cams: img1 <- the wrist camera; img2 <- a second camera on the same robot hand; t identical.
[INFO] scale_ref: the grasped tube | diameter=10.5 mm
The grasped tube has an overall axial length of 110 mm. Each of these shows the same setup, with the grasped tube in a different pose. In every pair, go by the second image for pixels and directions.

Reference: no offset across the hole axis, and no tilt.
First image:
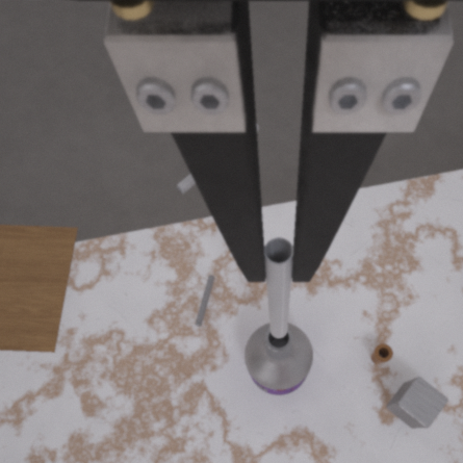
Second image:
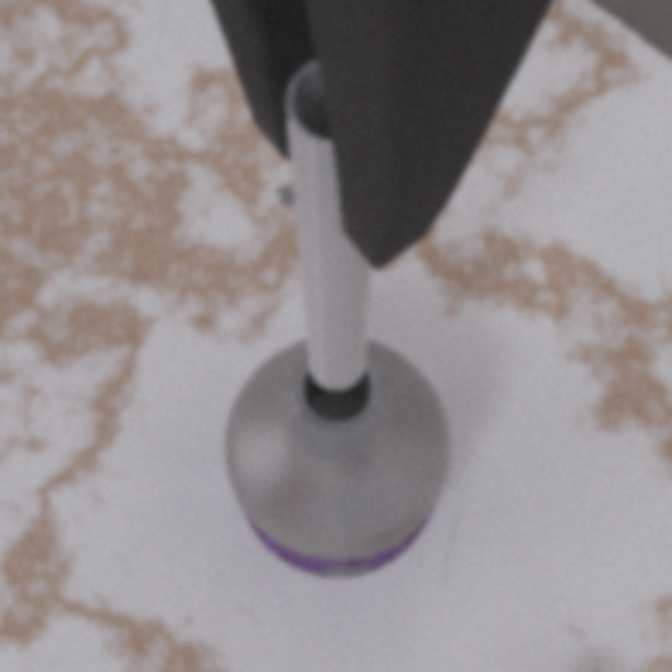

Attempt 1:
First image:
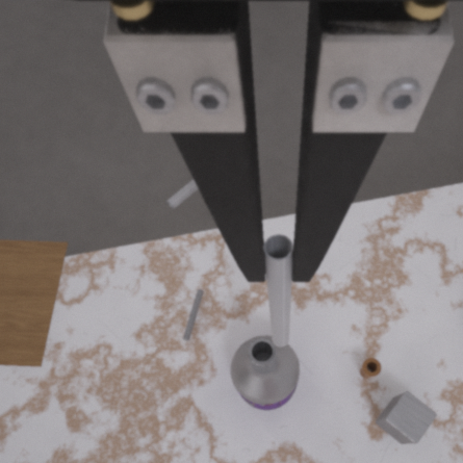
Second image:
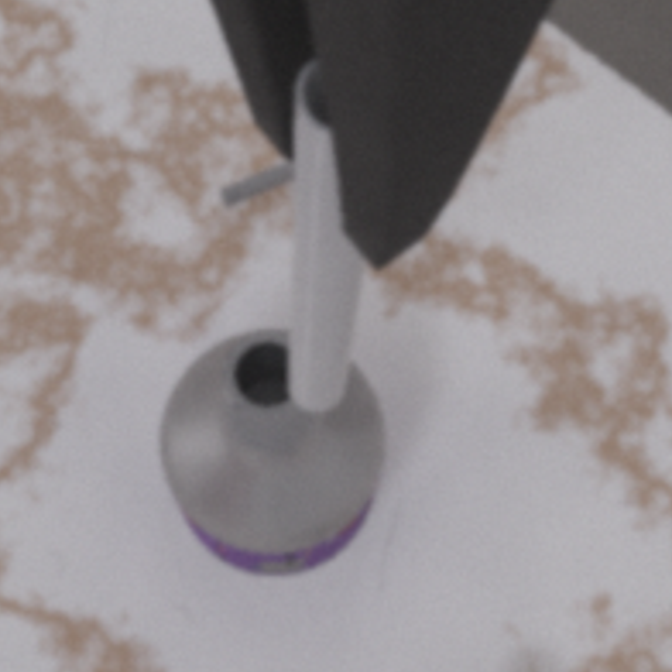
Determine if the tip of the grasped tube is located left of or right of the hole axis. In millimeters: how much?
Right, 10 mm
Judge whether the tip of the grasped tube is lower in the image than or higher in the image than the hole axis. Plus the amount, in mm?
Lower, 8 mm
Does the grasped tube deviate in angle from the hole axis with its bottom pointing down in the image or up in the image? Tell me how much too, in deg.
Down, 1 degree
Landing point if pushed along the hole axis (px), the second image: [315, 412]

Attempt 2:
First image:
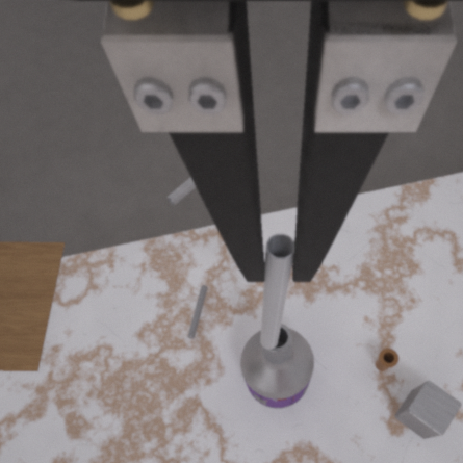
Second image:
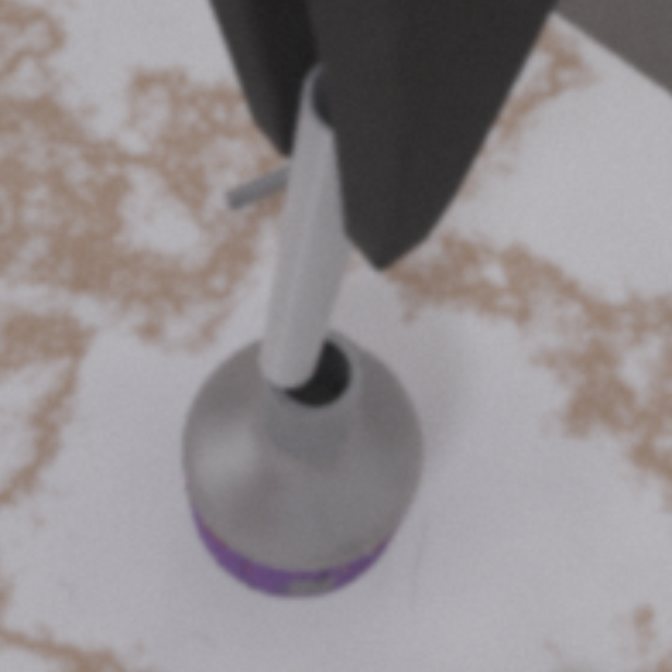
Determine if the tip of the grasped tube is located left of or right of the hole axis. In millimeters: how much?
Left, 5 mm
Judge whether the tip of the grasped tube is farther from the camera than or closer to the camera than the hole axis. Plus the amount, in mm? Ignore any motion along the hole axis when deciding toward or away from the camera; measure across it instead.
Farther, 1 mm
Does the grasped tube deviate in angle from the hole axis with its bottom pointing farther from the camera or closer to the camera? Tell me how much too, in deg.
Farther, 3 degrees
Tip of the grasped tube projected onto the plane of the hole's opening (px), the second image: [287, 361]
